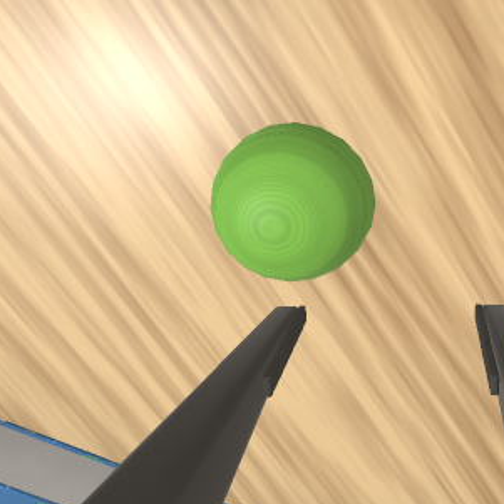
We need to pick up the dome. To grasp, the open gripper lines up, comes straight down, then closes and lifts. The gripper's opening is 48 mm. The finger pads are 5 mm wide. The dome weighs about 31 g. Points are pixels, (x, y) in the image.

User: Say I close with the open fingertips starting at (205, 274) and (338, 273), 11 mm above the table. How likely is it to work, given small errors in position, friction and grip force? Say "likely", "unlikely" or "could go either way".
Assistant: unlikely
